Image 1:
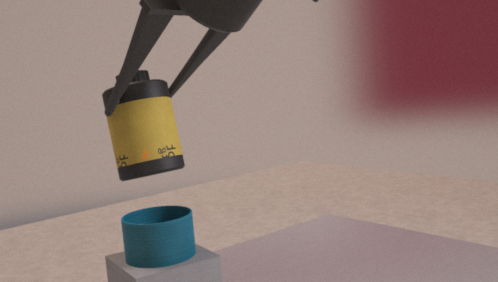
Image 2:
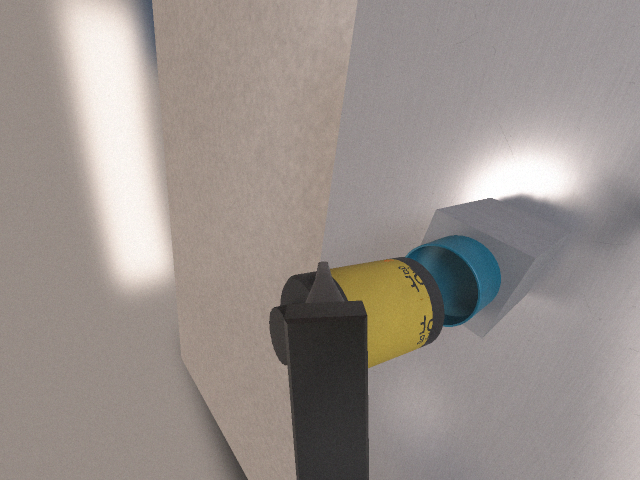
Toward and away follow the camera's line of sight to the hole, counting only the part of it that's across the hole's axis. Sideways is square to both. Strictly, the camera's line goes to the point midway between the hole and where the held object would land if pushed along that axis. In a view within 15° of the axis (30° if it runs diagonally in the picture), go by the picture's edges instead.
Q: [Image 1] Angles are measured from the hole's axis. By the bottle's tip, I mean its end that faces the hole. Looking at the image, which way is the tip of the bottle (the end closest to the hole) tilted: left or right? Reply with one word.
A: right
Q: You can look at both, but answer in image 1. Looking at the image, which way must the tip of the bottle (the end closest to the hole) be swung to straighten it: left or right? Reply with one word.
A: left
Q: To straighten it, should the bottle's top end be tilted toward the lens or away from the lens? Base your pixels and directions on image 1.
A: Toward the lens, 10.4 degrees.
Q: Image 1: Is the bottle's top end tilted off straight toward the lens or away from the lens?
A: Away from the lens, 10.4 degrees.
